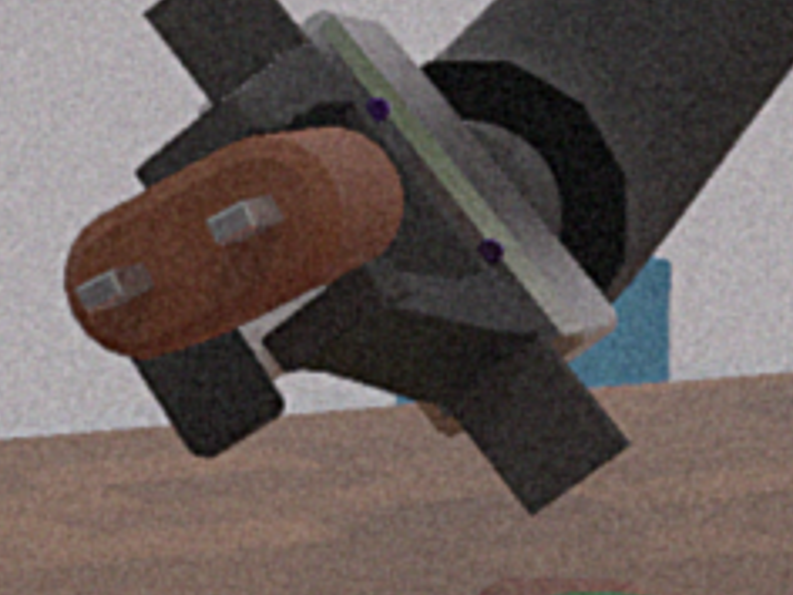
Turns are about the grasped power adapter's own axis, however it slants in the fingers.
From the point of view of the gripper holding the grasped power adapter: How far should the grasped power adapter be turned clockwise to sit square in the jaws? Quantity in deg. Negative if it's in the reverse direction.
11
